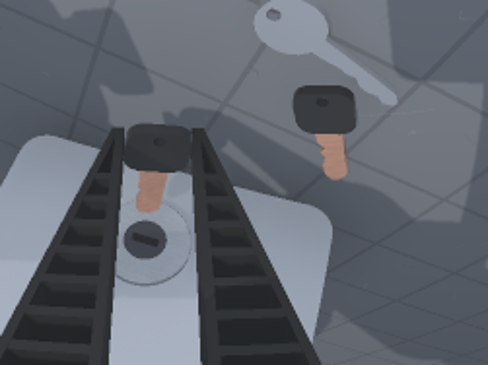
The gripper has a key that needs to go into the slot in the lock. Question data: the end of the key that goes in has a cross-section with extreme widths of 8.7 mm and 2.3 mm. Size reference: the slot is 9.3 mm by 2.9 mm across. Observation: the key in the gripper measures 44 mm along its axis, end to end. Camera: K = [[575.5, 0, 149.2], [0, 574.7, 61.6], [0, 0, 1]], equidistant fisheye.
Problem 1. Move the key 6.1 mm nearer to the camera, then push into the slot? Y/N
No. Tilt the key's rear end 5.9 deg to the left and 2.4 deg nearer to the camera, pivoting on its tip. Twist it 17.1 deg clockwise, as seen from its rear end. Then make that move, and guide it straight in.
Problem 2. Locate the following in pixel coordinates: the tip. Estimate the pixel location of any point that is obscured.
(145, 209)
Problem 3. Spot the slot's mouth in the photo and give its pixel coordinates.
(145, 239)
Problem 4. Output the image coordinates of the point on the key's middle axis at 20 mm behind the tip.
(151, 177)
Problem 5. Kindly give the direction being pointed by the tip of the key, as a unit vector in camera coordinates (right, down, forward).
[-0.11, 0.70, 0.71]
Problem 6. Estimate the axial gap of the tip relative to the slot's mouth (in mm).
10.6 mm
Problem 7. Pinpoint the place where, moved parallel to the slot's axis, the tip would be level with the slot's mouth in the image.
(145, 223)
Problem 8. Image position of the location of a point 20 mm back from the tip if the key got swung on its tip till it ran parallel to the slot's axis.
(145, 179)
